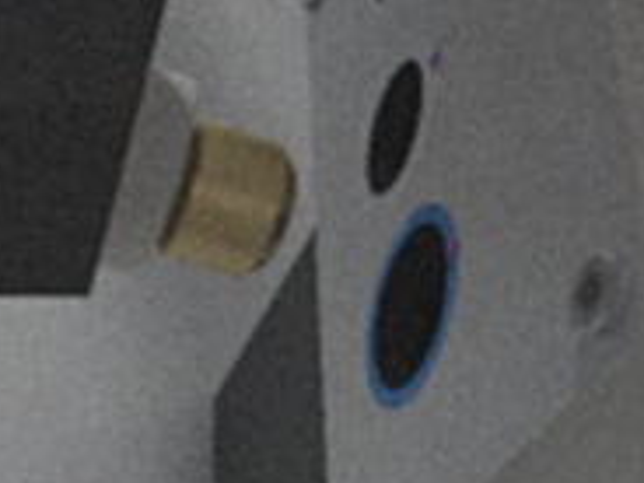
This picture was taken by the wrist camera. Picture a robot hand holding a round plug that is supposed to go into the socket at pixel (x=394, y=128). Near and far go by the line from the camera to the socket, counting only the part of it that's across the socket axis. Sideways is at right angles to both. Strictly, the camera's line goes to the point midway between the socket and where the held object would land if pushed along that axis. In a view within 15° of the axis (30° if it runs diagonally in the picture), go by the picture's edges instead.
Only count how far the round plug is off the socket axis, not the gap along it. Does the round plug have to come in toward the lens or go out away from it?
out

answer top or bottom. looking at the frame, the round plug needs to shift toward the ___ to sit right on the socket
top

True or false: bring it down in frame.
False

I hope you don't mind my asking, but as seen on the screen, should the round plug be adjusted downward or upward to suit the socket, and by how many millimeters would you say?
Upward, 12.1 mm

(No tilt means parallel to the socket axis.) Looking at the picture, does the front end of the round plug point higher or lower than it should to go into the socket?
lower
